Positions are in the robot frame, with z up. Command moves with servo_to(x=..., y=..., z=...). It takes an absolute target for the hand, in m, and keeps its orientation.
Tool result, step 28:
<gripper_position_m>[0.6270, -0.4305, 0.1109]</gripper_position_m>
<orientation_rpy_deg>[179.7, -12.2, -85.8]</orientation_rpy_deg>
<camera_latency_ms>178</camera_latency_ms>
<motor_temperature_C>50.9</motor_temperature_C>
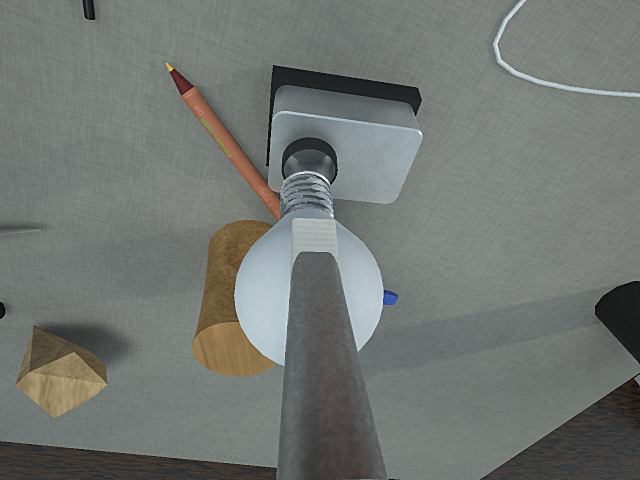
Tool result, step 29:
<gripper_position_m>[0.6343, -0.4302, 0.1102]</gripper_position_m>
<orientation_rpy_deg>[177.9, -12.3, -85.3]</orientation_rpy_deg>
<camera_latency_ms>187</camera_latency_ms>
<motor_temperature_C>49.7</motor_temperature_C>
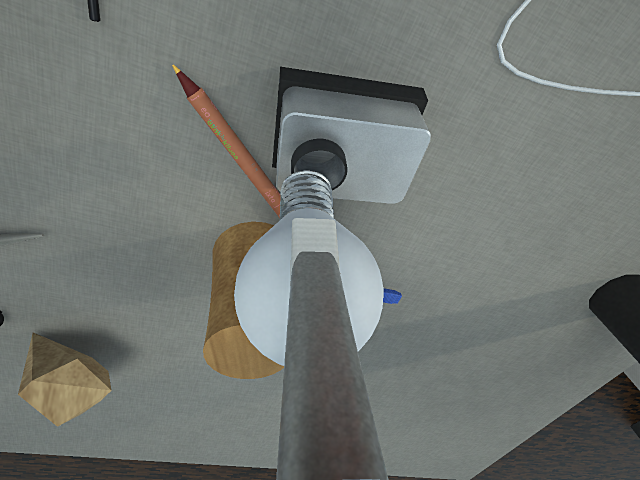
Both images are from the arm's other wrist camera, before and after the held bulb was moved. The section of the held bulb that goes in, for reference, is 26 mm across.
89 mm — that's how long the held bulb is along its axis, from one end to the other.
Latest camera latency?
187 ms
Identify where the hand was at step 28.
[0.6270, -0.4305, 0.1109]
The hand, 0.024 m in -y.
servo_to(x=0.6343, y=-0.4542, z=0.1102)
